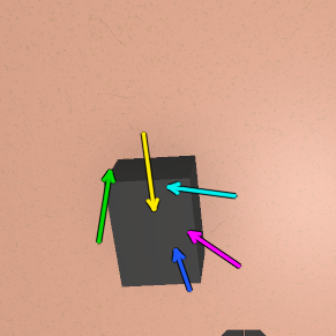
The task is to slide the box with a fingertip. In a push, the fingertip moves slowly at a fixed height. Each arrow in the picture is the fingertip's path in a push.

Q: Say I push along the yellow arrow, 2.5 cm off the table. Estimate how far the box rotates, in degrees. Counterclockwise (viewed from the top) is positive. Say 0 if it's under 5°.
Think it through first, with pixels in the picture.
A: The push goes from (143, 133) to (154, 209).
In the picture, it goes mostly down.
The center of mass is at (158, 220). Projected to the push's height, it's at (156, 228).
The push's line passes through the center of mass.
Pushing down, through the center of mass, slides it with almost no turn.
Answer: 0
